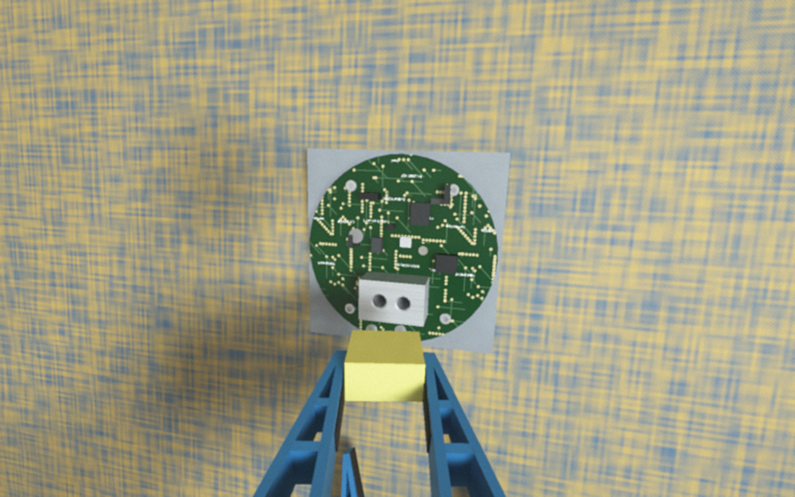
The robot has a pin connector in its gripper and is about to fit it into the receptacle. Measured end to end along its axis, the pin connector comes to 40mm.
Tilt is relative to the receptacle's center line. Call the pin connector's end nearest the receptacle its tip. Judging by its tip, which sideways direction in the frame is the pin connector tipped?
Left
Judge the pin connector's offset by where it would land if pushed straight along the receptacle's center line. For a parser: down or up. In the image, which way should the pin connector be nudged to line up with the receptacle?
up
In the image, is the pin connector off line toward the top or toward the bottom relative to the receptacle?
Toward the bottom
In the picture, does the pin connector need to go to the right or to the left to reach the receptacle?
It needs to go to the left.
